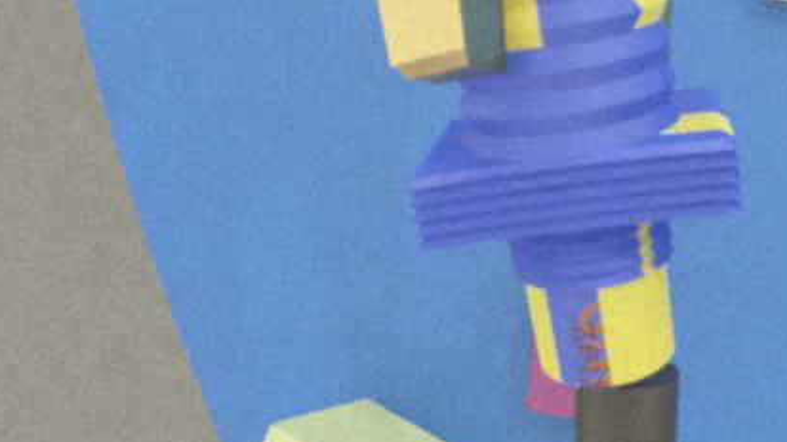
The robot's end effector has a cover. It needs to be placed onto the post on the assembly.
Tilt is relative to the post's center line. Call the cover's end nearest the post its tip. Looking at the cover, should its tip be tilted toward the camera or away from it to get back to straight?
toward

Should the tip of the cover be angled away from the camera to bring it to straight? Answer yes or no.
no

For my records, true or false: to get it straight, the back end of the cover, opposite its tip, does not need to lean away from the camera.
False

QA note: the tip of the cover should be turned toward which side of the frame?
Left

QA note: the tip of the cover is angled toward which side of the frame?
Right

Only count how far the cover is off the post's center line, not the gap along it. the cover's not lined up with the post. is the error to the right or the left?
to the left

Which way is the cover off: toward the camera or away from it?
Toward the camera, 6.1 mm.
